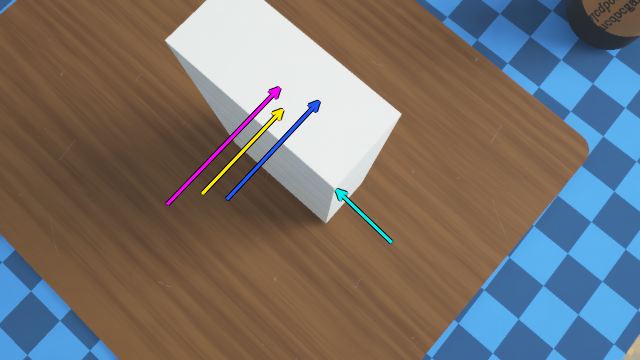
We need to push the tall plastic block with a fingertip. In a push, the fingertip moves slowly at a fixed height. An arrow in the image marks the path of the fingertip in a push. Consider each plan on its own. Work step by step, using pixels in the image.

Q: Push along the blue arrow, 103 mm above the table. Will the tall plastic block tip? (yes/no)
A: Center of mass: [292, 132]
Path: [227, 198] to [317, 102]
The push is 103 mm up, and the edge of the base is 16 mm past the center of mass.
Tipping takes table friction over about 0.2, and most tables have more.
Answer: yes

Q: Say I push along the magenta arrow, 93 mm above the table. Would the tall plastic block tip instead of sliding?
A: Center of mass: [292, 132]
Path: [167, 203] to [278, 88]
The push is 93 mm up, and the edge of the base is 15 mm past the center of mass.
Tipping takes table friction over about 0.2, and most tables have more.
Answer: Yes
